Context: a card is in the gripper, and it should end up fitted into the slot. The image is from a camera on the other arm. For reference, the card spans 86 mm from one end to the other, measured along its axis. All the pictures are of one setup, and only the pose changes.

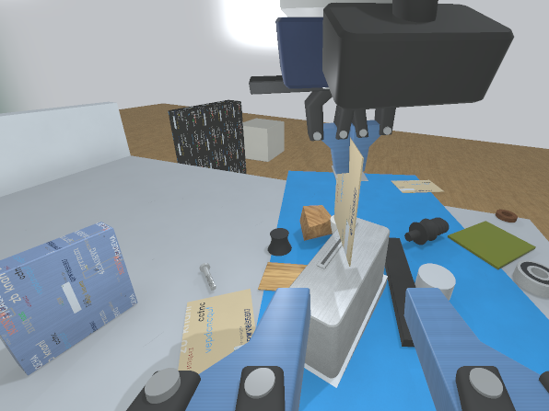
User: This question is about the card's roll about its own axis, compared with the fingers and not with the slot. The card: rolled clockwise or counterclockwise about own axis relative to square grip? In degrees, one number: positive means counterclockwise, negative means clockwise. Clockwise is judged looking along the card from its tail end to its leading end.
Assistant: -0.1

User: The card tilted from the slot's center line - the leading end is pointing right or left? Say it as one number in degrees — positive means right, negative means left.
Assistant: -2.3

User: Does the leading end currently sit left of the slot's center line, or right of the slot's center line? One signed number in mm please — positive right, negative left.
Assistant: +2

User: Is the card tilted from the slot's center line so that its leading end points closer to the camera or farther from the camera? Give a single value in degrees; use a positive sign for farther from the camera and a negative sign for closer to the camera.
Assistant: +1.7
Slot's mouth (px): (339, 241)
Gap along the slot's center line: 7 mm

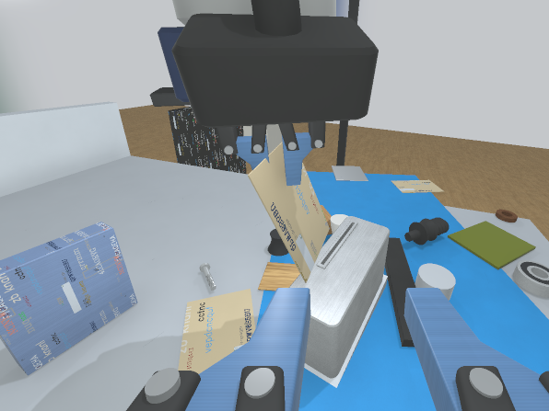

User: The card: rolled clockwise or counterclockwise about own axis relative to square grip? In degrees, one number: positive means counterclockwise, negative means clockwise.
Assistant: -29.9

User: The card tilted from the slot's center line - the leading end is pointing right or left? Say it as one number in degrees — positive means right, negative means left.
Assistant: +17.9

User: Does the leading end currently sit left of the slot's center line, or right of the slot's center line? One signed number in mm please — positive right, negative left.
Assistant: -16

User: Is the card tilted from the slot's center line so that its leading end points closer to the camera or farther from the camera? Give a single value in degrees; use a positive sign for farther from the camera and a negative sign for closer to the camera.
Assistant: -1.4
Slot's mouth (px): (339, 241)
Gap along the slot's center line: 4 mm
